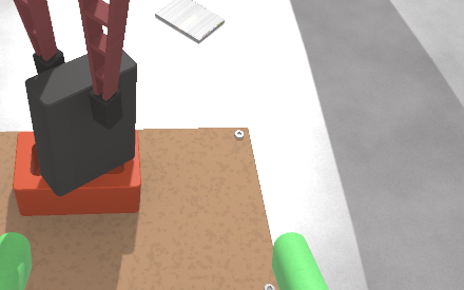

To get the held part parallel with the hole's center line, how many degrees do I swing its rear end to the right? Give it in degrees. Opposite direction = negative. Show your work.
Leading end at (88, 164)
50 mm back along its center line: (82, 73)
If it were straight, that would be at (83, 80)
The difference has a component of 0.4 px to the left
At about 2.96 px/mm, that's 0.4 / 2.96 = 0.1 mm
Its rear end leans asin(0.1 / 50) = 0° that way
Answer: 0

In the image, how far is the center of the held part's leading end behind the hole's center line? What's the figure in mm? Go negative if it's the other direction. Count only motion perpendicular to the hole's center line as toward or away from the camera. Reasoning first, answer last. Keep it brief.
Leading end at (88, 164), hole at (77, 157)
Gap along the axis ≈ 1.7 mm
Pushed straight in, it lands at (88, 167)
Its miss has a component of 10.2 px toward the viewer
Scale that way ≈ 1.99 px/mm
Offset = 10.2 / 1.99 = 5.1 mm
Answer: -5.1

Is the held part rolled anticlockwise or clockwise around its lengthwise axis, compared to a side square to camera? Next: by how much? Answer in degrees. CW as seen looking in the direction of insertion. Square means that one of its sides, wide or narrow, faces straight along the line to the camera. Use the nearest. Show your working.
Across its leading end, its midline runs from (49, 185) to (125, 146)
Square to the camera, that would run from (43, 168) to (132, 161)
So it's rolled about 29° anticlockwise
Answer: 29° anticlockwise

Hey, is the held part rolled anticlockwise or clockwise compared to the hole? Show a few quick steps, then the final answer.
Across its leading end, its midline runs from (49, 185) to (125, 146)
Matched to the hole, that would run from (43, 166) to (132, 163)
So it's rolled about 32° anticlockwise
Answer: anticlockwise

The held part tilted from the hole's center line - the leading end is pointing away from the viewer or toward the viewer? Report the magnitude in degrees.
4° toward

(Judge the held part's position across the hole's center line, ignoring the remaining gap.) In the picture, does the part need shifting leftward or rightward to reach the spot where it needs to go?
It needs shifting leftward.

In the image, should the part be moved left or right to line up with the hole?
Left

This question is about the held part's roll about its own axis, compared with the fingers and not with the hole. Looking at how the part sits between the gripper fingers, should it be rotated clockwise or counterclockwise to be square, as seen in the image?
Counterclockwise

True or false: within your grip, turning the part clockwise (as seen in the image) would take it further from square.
True
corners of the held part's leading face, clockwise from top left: (40, 173), (115, 135), (135, 157), (58, 197)
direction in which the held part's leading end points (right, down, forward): [-0.04, 0.66, 0.75]
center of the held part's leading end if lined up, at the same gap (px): (77, 155)
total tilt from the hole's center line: 4°
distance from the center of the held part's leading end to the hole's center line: 6.6 mm
